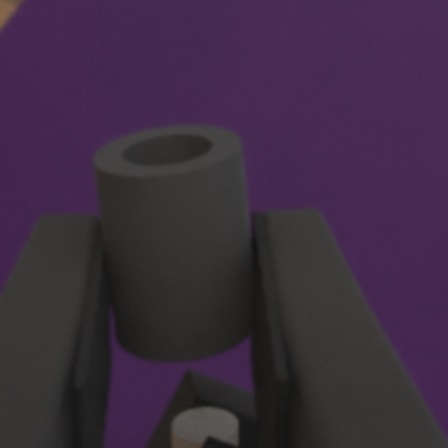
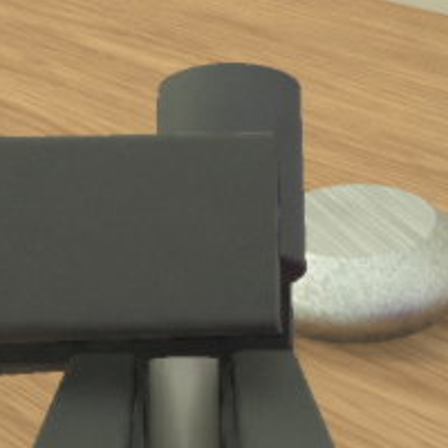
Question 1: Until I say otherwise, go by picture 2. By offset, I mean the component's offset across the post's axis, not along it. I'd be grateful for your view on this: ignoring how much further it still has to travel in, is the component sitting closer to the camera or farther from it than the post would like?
farther
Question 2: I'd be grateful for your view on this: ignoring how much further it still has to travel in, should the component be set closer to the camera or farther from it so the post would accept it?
closer
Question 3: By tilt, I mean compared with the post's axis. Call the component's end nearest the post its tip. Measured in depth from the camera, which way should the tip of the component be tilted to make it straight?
Away from the camera
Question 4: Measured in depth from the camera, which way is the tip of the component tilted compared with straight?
Toward the camera
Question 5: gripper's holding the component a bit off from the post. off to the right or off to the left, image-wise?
to the right
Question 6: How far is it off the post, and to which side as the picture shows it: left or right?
4.9 mm to the right
